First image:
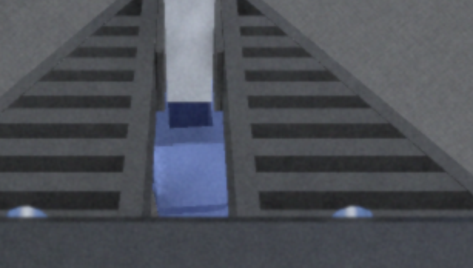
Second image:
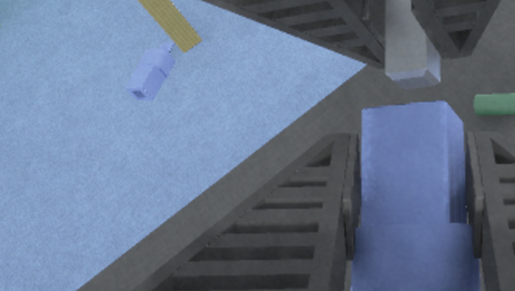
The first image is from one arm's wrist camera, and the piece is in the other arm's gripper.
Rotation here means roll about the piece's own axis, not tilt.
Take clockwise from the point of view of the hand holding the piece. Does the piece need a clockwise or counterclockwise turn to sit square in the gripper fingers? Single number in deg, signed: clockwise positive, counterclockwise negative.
+16.3
